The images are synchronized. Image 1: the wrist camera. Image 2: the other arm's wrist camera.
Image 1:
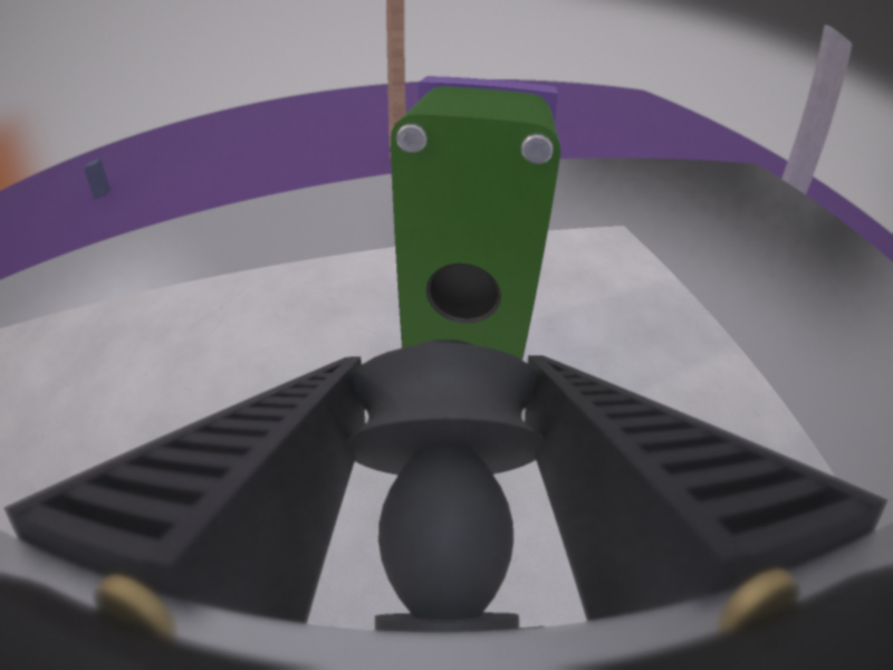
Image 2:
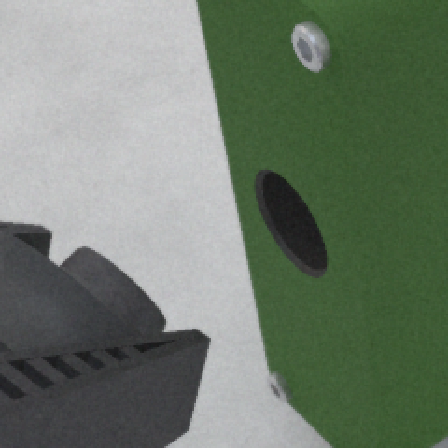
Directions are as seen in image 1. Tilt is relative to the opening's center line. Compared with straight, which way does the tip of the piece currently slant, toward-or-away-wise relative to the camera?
Toward the camera
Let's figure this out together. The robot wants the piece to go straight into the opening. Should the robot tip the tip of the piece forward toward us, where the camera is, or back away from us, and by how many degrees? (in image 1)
Back away from us, 13 degrees.
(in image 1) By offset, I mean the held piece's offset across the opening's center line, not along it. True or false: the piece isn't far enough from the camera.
True
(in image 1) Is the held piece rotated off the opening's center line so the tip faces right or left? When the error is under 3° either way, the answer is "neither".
left
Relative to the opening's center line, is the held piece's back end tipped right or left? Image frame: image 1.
right
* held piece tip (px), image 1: [444, 361]
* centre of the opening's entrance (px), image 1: [463, 294]
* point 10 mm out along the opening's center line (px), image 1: [458, 318]
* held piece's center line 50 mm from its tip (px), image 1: [446, 607]
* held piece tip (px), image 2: [124, 286]
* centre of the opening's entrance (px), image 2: [290, 224]
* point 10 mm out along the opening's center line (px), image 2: [243, 251]
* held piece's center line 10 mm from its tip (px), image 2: [81, 331]
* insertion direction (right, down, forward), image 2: [0.78, -0.51, 0.36]
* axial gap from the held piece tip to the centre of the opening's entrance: 32.2 mm
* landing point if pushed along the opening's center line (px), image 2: [285, 194]
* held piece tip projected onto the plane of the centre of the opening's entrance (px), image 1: [463, 275]
